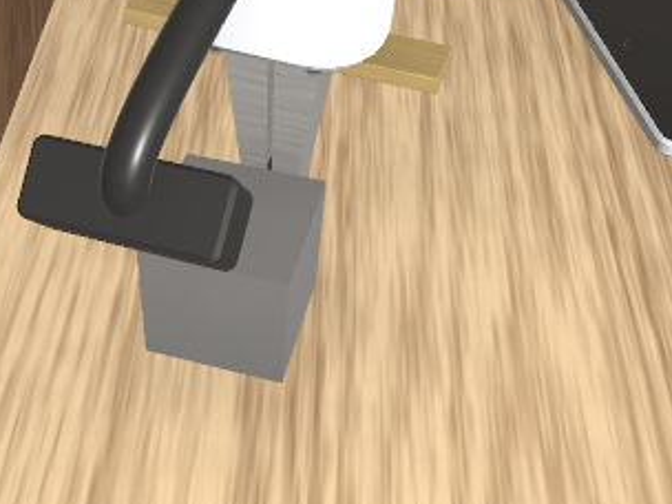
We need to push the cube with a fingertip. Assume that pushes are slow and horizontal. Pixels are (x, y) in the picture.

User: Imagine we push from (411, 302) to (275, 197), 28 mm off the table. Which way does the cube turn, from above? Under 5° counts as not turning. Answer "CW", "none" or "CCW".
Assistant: CCW
